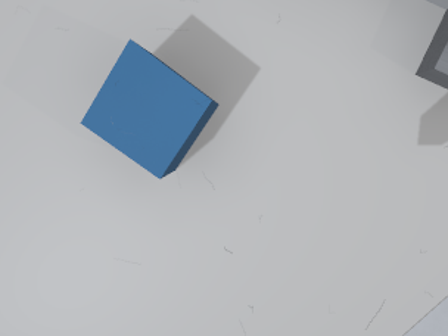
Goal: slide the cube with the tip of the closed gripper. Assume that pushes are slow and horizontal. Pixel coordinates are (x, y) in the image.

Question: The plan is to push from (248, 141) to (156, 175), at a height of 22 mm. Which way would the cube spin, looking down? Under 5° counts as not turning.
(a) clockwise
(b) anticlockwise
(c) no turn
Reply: a
